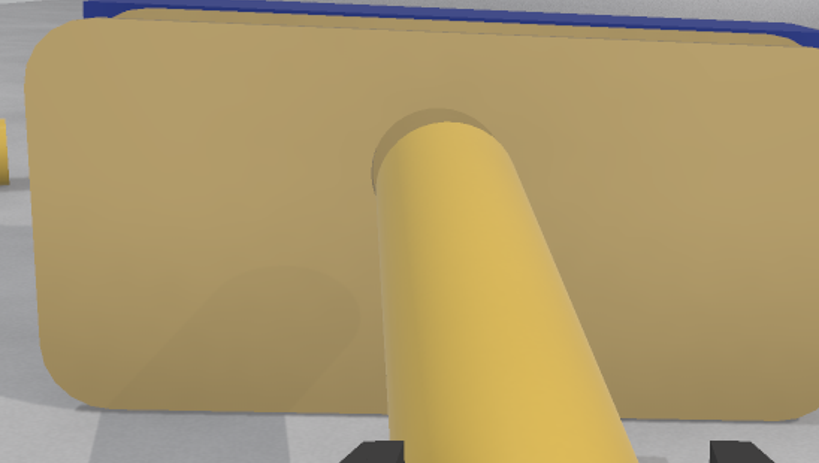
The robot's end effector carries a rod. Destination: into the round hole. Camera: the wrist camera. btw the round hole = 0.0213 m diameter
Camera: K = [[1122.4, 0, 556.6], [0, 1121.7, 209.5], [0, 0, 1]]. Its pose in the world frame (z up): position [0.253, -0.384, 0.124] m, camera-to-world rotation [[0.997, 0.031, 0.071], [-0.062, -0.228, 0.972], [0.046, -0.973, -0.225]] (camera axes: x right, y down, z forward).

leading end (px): (447, 190)
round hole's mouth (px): (438, 174)
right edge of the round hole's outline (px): (506, 173)
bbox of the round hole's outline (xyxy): [371, 108, 505, 239]
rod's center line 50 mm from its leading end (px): (485, 356)
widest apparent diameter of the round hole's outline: 135 px
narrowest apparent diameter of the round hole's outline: 130 px
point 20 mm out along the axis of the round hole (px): (433, 202)
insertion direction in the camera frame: [-0.06, -0.23, 0.97]
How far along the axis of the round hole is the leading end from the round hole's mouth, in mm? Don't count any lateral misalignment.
Hard to tell when looking along the axis: roughly 3 to 22 mm. A look from the side would help.
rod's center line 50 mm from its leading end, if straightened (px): (430, 296)
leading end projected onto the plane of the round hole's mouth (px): (451, 165)
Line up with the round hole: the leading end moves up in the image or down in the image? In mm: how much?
down, 1.5 mm
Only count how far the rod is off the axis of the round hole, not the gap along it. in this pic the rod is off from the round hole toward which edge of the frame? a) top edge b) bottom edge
a
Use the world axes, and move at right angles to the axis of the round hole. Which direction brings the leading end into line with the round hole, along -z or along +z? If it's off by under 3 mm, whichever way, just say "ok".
ok
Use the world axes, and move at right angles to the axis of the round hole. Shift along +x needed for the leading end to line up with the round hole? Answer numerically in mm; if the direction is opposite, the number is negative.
-1.9
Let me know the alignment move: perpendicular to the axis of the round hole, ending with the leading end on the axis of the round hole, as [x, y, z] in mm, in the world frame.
[-1.9, 0.0, -1.6]
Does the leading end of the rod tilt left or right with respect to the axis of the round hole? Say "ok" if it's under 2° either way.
left
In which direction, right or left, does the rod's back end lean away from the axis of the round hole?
right
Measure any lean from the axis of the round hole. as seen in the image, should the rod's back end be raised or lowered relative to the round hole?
it should be raised.
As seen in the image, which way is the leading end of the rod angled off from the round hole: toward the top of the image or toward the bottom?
top
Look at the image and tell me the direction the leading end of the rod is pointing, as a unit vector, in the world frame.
[-0.11, 0.99, 0.13]
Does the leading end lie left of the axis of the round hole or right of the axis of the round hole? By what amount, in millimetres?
right, 2.0 mm
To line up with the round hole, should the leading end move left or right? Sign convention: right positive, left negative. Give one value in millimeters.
-2.0
